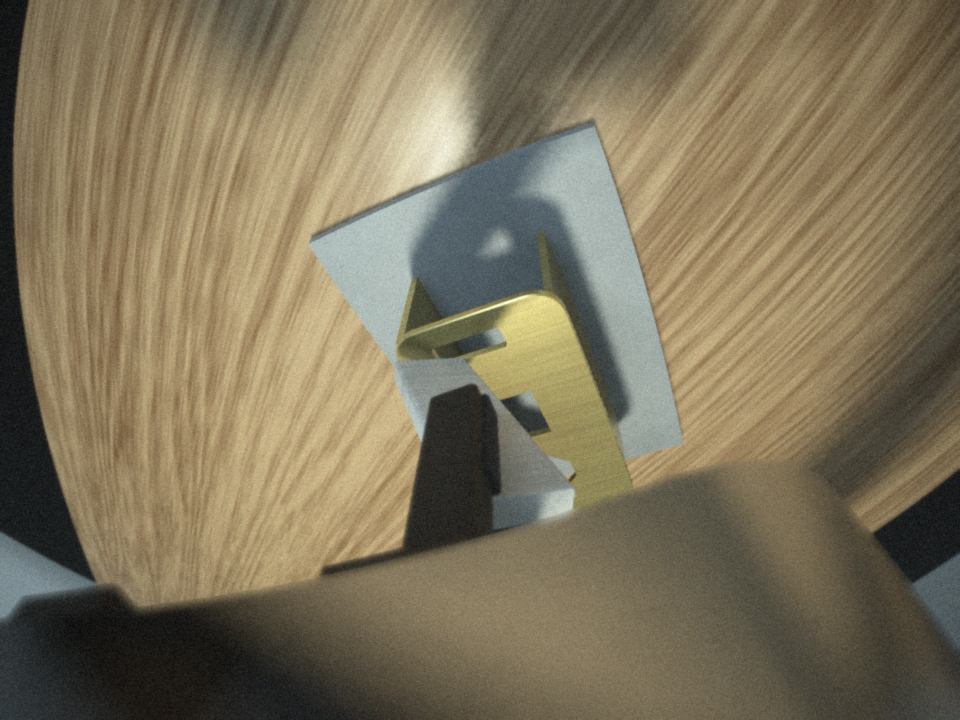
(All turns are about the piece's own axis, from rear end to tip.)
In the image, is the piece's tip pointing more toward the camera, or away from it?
away

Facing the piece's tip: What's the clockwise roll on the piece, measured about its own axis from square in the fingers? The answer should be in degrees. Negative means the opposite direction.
-24

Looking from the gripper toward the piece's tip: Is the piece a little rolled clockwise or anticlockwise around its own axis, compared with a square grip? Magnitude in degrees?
24° clockwise

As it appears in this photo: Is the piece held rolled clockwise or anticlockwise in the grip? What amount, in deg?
24° clockwise
